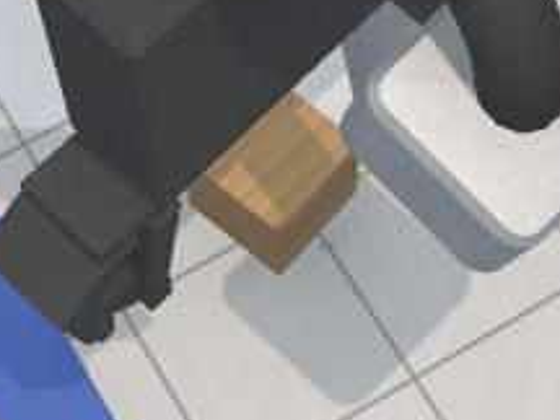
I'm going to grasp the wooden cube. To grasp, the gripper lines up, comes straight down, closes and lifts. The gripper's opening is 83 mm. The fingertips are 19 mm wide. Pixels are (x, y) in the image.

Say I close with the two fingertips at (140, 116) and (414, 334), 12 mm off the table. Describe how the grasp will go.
It's held firmly, and lifts cleanly.
